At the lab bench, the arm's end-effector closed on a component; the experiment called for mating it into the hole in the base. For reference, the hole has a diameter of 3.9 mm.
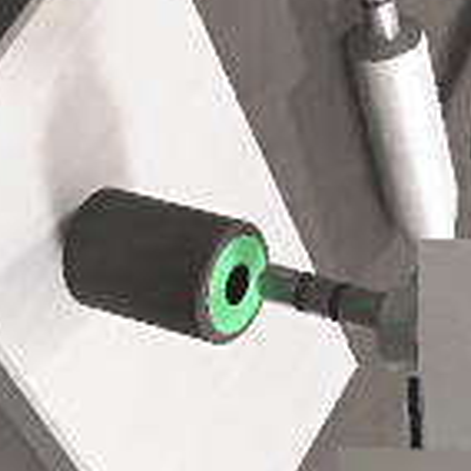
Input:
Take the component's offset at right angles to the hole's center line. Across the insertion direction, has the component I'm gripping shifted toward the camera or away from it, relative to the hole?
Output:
It has shifted away from the camera.
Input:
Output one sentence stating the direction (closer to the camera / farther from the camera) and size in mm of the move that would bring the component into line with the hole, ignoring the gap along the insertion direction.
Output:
Move it 1.8 mm closer to the camera.
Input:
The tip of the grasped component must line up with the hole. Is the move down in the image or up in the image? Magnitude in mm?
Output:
0.9 mm down
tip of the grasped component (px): (264,281)
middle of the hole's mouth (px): (237,284)
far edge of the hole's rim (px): (248,287)
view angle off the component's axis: 59°
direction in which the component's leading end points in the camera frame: [-0.82, -0.25, 0.51]
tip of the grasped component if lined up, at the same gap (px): (251,288)
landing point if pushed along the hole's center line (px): (250,277)
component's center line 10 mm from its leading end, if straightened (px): (362,307)
